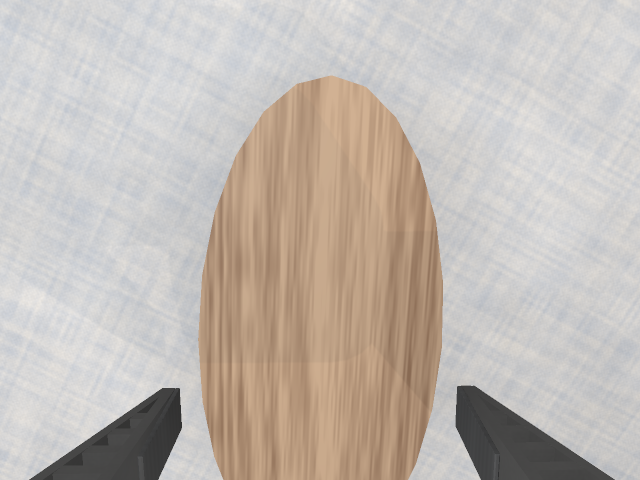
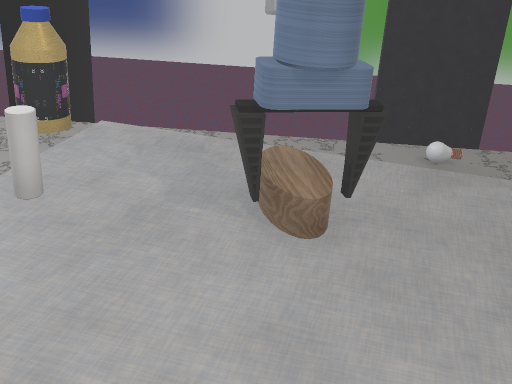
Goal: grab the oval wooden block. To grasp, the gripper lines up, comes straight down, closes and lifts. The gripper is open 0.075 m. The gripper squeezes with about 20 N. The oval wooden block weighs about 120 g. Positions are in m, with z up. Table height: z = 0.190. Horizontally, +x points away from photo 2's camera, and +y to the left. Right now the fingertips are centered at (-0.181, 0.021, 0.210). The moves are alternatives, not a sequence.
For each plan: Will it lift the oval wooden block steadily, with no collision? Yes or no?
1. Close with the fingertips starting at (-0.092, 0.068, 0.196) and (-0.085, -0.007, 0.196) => No
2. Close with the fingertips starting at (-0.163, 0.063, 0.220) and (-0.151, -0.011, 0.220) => Yes
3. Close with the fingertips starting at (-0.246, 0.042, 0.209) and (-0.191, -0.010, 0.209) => No
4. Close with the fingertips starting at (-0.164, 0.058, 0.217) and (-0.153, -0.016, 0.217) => Yes
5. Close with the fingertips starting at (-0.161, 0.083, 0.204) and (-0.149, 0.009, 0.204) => No
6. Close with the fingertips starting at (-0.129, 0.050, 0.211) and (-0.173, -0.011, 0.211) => No
